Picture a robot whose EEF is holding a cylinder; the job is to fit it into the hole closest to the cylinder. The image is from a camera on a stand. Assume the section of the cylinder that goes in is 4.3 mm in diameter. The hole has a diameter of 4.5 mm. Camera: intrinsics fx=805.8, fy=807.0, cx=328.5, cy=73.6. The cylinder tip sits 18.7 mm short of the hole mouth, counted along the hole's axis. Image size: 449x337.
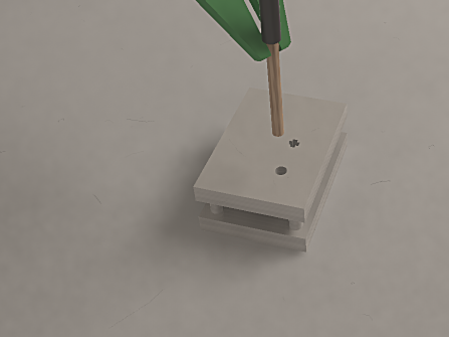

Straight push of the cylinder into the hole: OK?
Yes. It's lined up and straight, so push it straight in.
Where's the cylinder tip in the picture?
(278, 133)
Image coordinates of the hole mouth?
(281, 170)
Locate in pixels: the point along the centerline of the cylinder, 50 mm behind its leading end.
(270, 17)
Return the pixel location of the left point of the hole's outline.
(275, 171)
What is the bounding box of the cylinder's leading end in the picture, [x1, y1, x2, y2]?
[272, 129, 284, 137]
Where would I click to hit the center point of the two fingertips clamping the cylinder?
(274, 54)
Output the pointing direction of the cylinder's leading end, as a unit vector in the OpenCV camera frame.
[0.01, 0.79, 0.61]
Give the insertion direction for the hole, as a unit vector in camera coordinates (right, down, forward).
[0.02, 0.79, 0.62]
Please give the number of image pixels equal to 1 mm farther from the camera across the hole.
1.9
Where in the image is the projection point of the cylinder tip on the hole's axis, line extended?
(278, 133)
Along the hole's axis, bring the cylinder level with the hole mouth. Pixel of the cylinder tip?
(281, 170)
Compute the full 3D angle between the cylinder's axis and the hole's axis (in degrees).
1 deg
